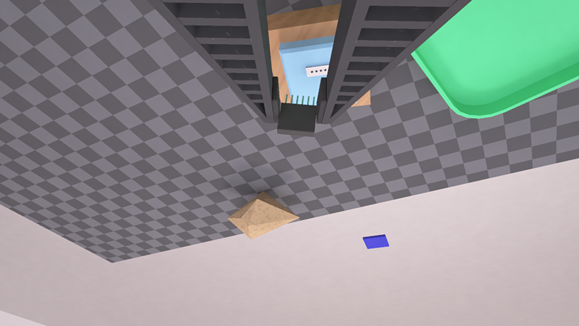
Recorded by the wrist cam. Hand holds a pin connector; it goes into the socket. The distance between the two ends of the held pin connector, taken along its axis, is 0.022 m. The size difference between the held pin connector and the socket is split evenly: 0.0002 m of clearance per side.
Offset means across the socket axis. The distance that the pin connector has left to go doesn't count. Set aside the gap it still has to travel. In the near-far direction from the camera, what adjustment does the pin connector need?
Move it farther from the camera.
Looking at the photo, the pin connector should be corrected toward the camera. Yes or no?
No
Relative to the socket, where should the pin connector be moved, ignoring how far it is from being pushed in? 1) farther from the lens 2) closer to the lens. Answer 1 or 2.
1
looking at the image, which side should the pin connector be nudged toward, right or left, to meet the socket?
right
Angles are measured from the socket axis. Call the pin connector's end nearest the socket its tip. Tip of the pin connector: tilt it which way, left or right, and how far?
3° to the left
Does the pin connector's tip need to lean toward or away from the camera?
It needs to lean away from the camera.
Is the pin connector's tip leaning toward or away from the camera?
It's leaning toward the camera.
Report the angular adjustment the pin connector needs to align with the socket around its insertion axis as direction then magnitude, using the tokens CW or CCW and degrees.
CCW 12
